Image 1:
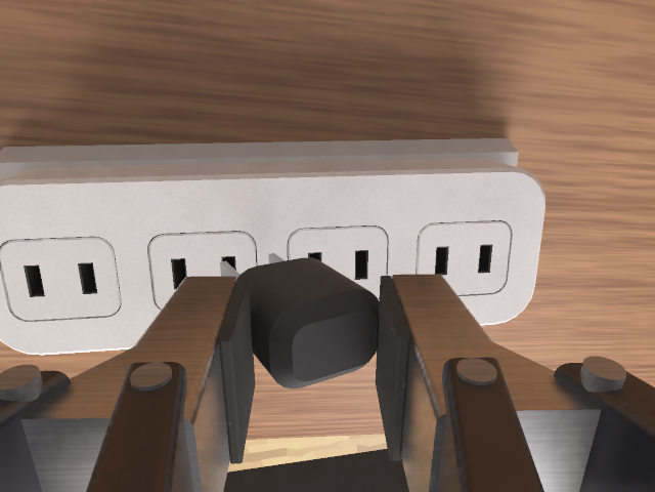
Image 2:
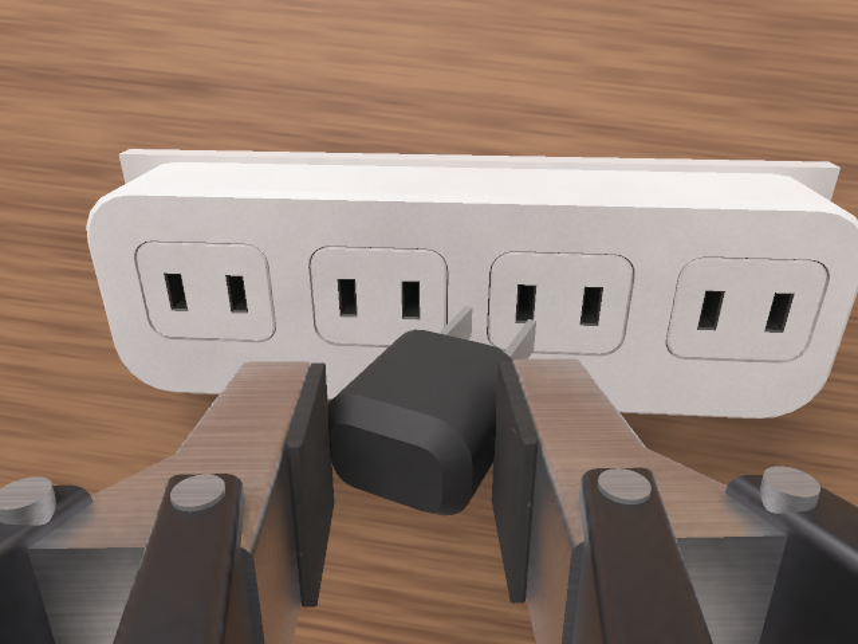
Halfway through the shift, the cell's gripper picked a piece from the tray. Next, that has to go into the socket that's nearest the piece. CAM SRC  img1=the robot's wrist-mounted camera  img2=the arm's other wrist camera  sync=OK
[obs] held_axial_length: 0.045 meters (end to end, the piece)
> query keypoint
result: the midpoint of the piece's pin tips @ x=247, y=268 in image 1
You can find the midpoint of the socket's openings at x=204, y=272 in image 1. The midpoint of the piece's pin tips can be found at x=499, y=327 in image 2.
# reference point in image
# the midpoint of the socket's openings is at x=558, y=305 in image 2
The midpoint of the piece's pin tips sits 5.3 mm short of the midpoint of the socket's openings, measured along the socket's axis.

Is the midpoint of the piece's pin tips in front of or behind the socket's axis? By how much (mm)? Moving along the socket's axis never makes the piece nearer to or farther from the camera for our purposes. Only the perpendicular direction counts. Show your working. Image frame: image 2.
Image 2: tip at x=499, y=327, socket at x=558, y=305
Image 1: tip at x=247, y=268, socket at x=204, y=272
Let g be the gap along the axis, d the offset away from image 2's camera, and s the offset to the right in image 2
s ≈ -11.6 mm
In image 2 it looks 1.5 mm out along the axis: 0.45 g + 0.89 d + 0.09 s = 1.5
In image 1 it looks -3.8 mm out along the axis: 0.36 g - 0.8 d + 0.47 s = -3.8
Solving: g = 5.2 mm, d = 0.3 mm
=> 0.3 mm behind
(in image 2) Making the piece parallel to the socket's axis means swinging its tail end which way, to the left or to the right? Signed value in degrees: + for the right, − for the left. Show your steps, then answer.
Tip at x=499, y=327
30 mm back along its center line: x=432, y=409
If it were straight, that would be at x=503, y=420
The difference has a component of 69.8 px to the left
At about 6.56 px/mm, that's 69.8 / 6.56 = 10.6 mm
Its tail end leans asin(10.6 / 30) = 21° that way, so its tip points to the right
=> 21
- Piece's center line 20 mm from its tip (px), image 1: x=279, y=296
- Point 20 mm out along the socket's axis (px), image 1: x=195, y=304
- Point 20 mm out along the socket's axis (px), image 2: x=570, y=357
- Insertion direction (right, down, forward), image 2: [0.08, -0.46, 0.88]
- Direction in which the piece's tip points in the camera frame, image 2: [0.43, -0.42, 0.80]
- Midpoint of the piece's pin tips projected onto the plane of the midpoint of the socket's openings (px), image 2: x=499, y=314
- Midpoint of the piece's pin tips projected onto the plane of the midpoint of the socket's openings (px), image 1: x=248, y=261
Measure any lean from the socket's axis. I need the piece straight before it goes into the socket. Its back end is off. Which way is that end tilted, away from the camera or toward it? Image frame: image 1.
Toward the camera.
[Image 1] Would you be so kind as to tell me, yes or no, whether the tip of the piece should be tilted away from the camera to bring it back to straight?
No
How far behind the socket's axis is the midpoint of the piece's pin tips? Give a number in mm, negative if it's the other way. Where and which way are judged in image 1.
-5.0
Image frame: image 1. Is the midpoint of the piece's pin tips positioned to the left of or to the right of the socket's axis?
Right
